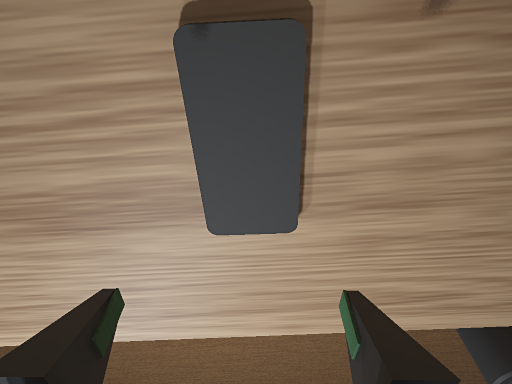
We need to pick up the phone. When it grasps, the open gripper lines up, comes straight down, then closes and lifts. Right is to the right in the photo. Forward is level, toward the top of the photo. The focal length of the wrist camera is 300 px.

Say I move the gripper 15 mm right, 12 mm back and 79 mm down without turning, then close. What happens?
The fingers miss it, and close on air.

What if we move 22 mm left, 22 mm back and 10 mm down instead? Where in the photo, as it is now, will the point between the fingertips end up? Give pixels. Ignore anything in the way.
(190, 307)

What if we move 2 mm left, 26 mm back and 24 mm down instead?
(233, 289)
